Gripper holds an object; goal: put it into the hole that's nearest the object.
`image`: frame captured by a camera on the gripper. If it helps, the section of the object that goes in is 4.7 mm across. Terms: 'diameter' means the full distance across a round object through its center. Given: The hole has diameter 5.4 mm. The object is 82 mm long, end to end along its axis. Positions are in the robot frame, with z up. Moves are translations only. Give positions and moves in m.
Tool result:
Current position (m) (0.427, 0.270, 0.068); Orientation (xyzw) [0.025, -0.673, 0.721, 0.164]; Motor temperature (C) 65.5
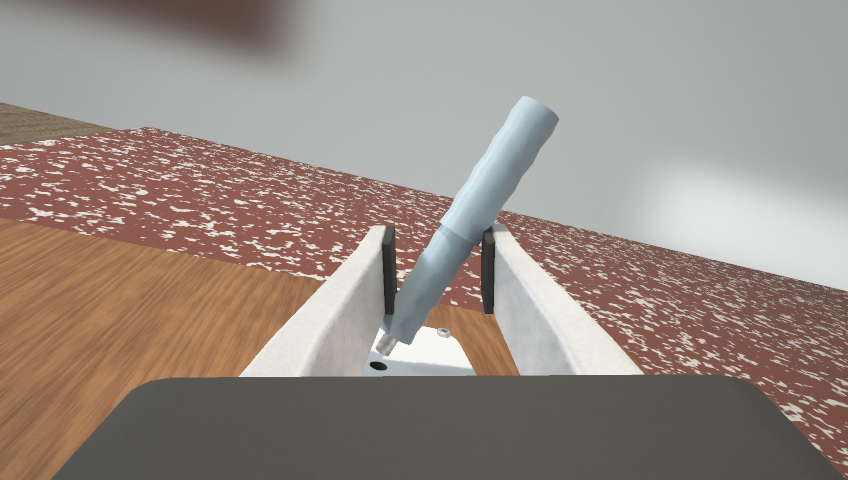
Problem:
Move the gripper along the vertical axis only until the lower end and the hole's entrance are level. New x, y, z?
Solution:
(0.427, 0.270, 0.063)

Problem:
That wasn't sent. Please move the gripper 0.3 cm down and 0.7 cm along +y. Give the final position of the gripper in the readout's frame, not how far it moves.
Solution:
(0.427, 0.277, 0.065)
